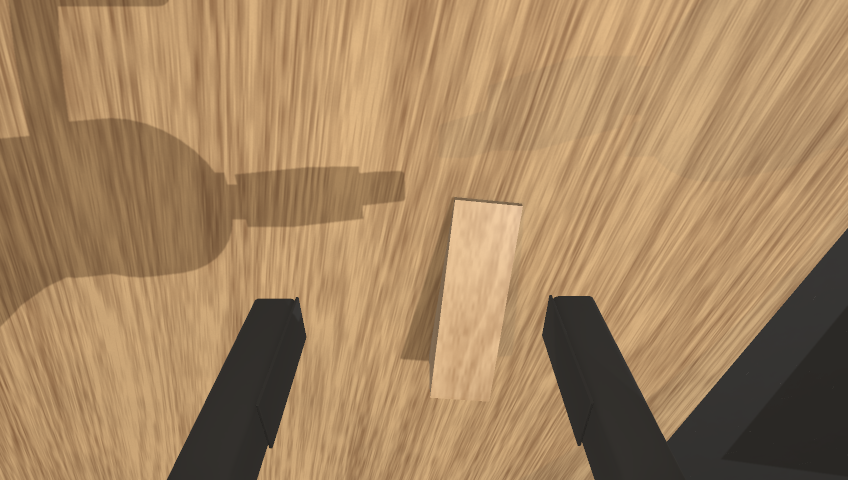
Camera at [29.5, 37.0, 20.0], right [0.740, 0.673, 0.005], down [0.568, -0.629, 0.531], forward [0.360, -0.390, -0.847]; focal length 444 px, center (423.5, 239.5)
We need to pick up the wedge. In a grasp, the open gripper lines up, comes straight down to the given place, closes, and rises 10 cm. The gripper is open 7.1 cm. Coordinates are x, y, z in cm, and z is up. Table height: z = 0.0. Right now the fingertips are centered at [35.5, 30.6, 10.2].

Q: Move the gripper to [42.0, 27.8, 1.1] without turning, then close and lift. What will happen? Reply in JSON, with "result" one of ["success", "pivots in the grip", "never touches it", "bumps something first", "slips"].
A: {"result": "success"}
